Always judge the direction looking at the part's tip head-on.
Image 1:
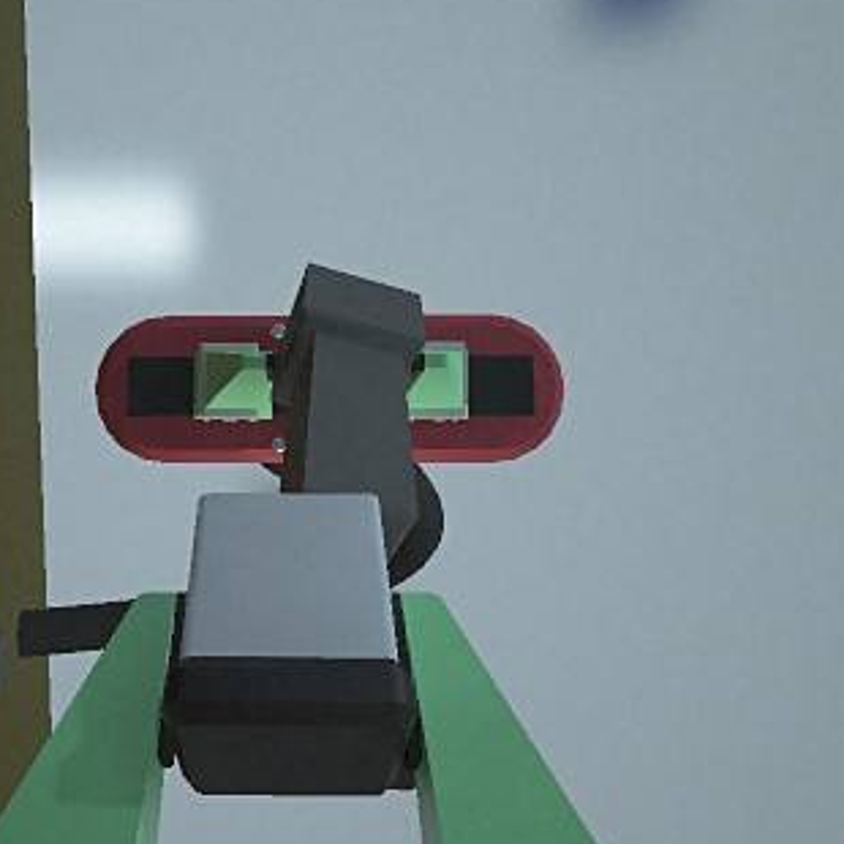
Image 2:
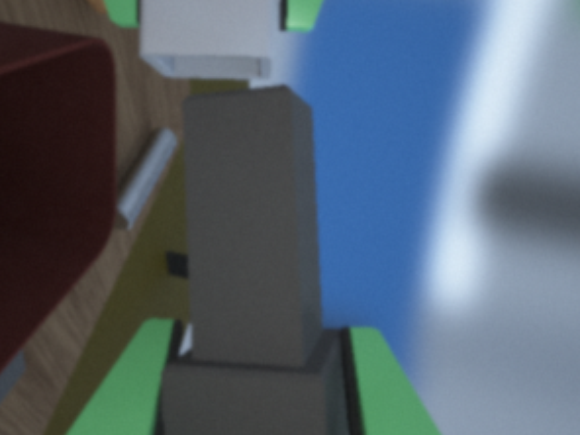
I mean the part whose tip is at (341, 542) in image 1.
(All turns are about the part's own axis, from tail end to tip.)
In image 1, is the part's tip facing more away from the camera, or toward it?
toward

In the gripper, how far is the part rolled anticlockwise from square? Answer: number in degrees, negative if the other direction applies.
-16.0

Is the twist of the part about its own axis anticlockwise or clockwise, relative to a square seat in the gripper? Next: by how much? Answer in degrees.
clockwise, 16.0 degrees
